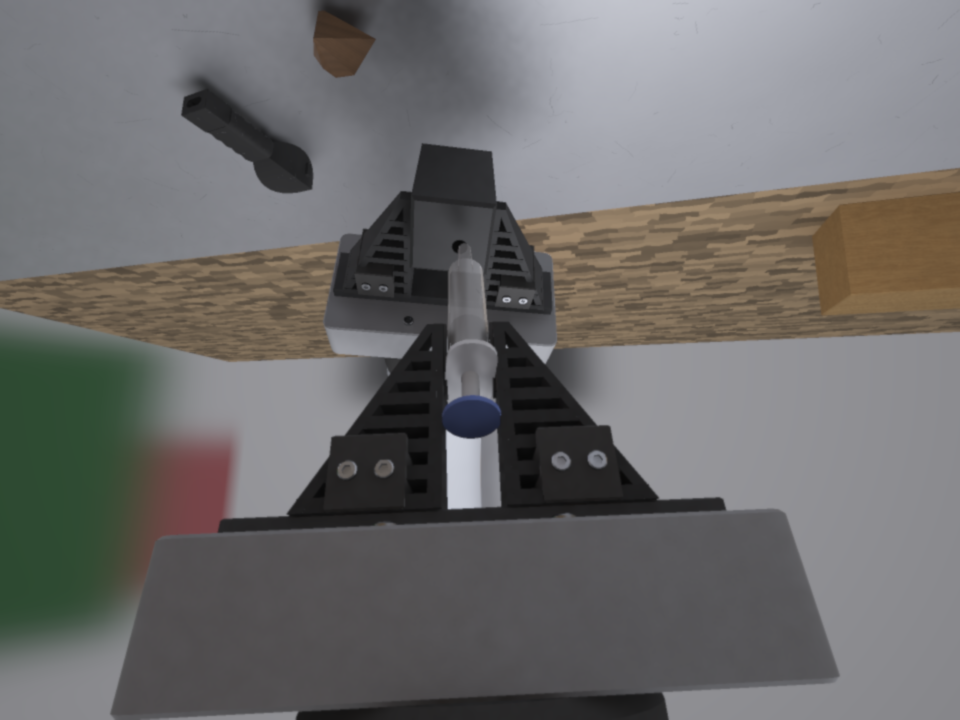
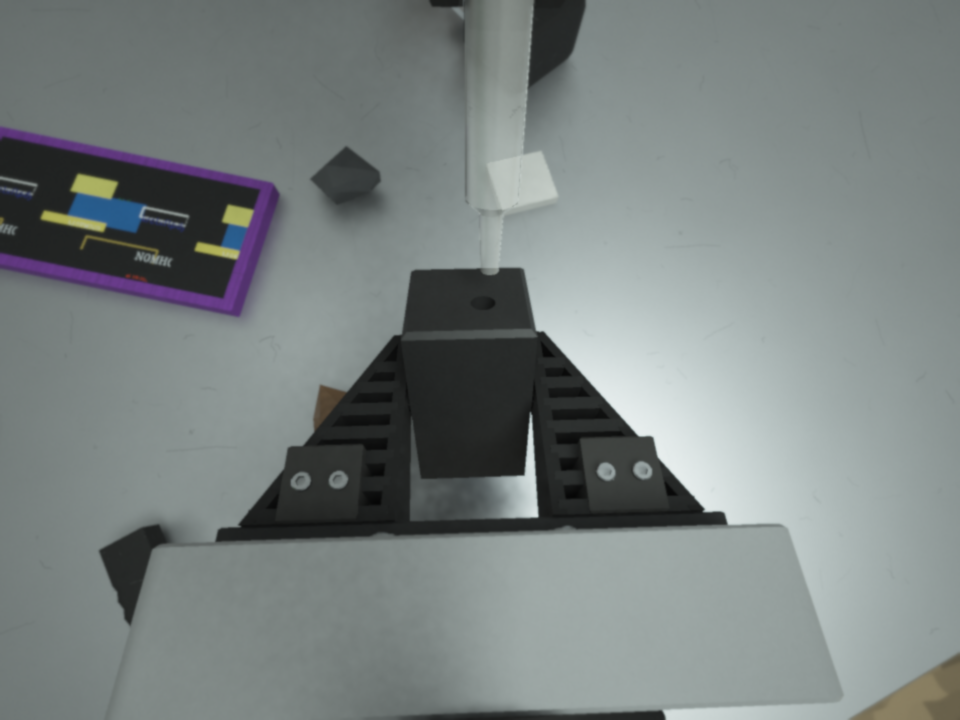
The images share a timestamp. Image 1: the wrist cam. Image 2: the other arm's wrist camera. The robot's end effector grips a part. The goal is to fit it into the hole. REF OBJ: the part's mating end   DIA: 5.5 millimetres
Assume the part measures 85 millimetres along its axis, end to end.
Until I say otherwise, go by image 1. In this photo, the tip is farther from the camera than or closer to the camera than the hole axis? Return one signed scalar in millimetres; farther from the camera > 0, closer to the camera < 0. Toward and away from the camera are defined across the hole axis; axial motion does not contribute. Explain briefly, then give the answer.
Image 1: tip at (464, 248), hole at (459, 246)
Image 2: tip at (489, 270), hole at (483, 303)
Let g be the gap along the axis, d the offset away from image 1's camera, and s the offset to the right in image 1
s ≈ 1.9 mm
In image 1 it looks 0.6 mm out along the axis: 0.5 g + 0.87 d - 0.01 s = 0.6
In image 2 it looks 7.9 mm out along the axis: 0.83 g - 0.56 d + 0.06 s = 7.9
Solving: g = 7.1 mm, d = -3.4 mm
Answer: -3.4
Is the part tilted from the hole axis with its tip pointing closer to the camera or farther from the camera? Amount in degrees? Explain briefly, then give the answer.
If it were straight, the part would be seen about 30° from end-on
It's seen about 29° from end-on
Its tail end leans 30 - 29 = 1° closer to the camera, so its tip points farther from the camera
Answer: Farther, 1°
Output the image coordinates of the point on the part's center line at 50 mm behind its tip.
(468, 330)
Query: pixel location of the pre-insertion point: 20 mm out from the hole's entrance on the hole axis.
(458, 275)
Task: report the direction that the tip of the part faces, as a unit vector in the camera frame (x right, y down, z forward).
[-0.04, -0.66, 0.75]
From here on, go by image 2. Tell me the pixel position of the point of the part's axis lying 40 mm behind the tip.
(496, 84)
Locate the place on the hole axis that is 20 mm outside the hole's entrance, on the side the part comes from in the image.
(482, 227)
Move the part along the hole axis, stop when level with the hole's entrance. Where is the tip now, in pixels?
(489, 295)
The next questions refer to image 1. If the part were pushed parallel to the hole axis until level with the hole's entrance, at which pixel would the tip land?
(464, 239)
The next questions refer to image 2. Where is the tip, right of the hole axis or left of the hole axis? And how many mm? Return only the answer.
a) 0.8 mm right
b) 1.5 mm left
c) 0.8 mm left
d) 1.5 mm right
d
